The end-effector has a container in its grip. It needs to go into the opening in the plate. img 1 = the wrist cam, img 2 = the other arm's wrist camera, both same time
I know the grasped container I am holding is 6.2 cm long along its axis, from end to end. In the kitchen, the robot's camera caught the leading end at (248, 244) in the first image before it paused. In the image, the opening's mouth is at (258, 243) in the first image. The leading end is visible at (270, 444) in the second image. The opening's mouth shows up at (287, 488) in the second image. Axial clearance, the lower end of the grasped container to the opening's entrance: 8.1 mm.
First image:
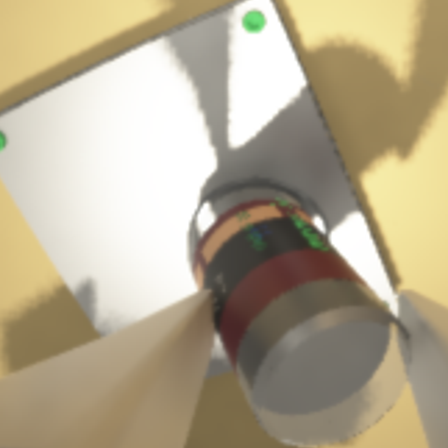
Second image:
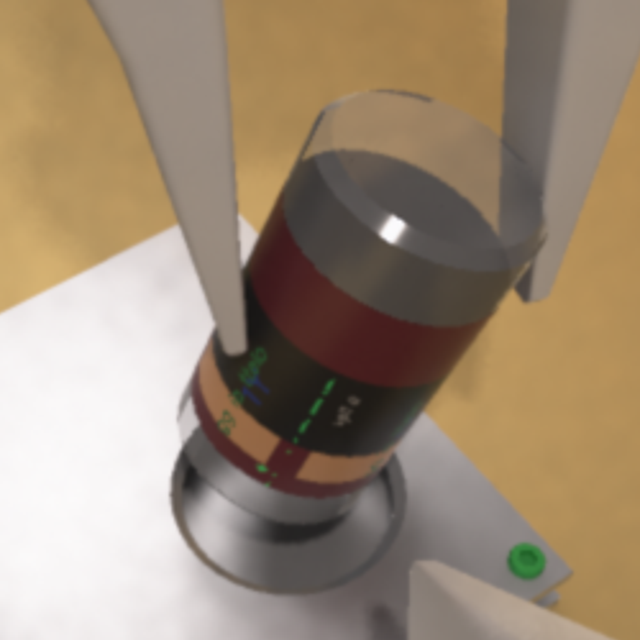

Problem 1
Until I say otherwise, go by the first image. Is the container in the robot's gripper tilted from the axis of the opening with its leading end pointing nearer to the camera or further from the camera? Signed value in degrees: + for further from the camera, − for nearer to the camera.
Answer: 5
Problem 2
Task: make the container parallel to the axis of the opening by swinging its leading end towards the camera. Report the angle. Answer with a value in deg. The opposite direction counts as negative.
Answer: 5
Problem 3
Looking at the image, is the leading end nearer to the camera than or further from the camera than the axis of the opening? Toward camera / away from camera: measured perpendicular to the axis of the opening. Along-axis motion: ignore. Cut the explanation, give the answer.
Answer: Nearer
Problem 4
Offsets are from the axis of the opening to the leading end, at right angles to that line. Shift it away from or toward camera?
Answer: Away
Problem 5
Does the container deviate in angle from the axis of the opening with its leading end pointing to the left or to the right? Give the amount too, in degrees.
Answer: 20 degrees left
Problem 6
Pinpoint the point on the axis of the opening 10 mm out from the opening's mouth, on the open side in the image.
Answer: (256, 262)
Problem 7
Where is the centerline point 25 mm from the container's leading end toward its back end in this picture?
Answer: (278, 291)
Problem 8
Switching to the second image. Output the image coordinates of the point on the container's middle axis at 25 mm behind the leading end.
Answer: (328, 349)
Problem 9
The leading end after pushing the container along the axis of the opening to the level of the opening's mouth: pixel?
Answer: (269, 469)
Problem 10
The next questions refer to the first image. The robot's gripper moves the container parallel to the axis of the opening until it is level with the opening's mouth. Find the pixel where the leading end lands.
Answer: (250, 230)
